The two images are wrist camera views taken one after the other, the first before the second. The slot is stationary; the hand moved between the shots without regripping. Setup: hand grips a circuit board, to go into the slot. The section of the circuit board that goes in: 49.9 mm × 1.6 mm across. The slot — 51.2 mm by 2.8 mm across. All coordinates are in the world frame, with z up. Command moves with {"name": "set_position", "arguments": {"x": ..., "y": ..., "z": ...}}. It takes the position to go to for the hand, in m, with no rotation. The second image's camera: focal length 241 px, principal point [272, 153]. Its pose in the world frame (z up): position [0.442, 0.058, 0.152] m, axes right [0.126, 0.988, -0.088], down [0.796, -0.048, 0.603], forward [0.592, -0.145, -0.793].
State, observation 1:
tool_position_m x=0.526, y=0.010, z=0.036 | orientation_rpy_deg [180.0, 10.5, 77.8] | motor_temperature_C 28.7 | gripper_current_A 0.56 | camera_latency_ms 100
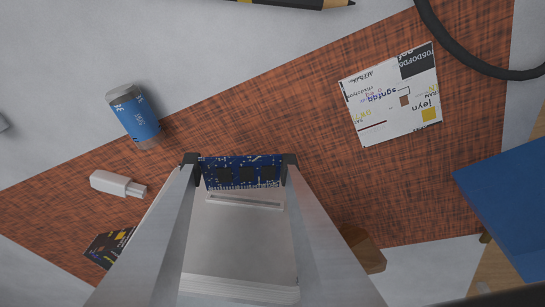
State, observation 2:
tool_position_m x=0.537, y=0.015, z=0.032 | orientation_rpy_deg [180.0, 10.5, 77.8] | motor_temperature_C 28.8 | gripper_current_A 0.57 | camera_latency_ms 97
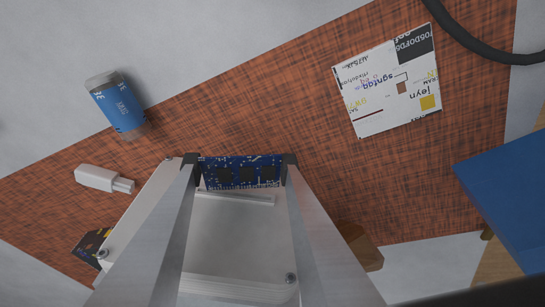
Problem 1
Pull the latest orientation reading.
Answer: [180.0, 10.5, 77.8]

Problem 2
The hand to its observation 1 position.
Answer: {"name": "set_position", "arguments": {"x": 0.526, "y": 0.010, "z": 0.036}}
